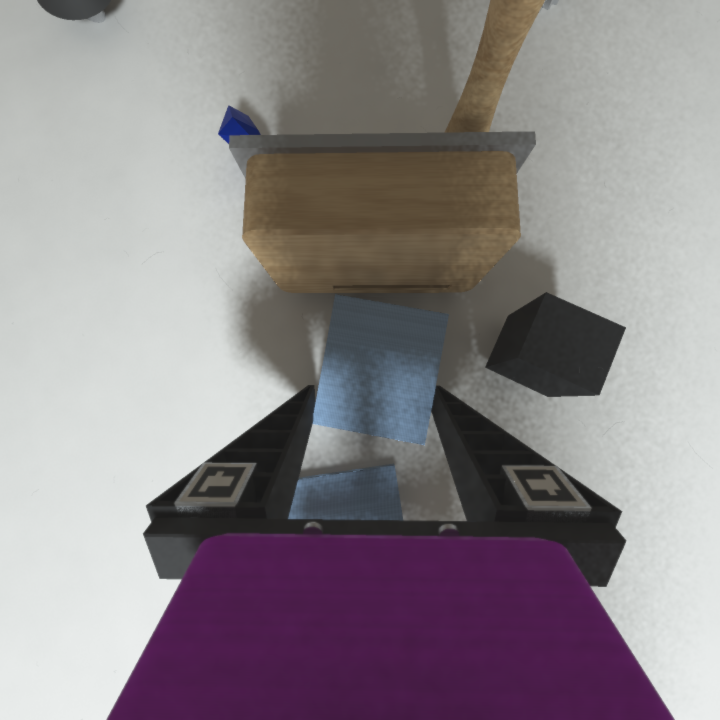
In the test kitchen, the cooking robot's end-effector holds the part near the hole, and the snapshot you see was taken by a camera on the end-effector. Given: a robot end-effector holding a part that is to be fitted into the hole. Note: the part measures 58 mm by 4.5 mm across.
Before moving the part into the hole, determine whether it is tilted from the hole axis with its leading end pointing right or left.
right
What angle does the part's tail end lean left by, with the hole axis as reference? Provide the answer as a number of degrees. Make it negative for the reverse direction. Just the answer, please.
10.8
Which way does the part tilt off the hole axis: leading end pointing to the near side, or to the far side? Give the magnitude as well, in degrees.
near side, 7.3°
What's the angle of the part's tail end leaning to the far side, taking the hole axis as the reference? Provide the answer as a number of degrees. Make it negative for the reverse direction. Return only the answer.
7.3
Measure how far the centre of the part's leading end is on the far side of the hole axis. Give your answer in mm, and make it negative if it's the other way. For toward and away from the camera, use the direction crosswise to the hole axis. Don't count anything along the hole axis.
0.0
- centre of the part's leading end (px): (391, 304)
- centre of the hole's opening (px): (391, 287)
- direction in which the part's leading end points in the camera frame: [0.18, -0.98, -0.01]
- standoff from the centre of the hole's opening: 9.1 mm
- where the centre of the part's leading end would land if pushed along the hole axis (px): (391, 287)
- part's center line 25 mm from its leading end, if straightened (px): (391, 353)
